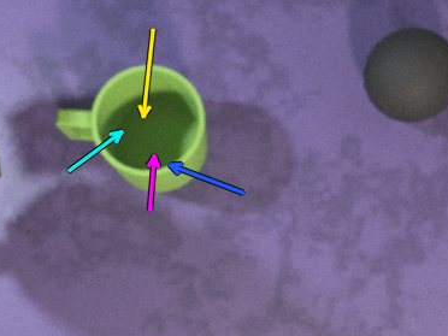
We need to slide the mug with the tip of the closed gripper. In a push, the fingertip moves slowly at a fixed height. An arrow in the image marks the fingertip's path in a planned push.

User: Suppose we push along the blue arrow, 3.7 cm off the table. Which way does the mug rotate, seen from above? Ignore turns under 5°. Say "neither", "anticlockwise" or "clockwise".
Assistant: clockwise

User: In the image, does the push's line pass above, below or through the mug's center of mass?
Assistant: Below it

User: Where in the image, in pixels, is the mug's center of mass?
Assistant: (146, 133)

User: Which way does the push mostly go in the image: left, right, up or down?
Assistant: left

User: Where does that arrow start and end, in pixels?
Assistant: From (242, 192) to (170, 165)
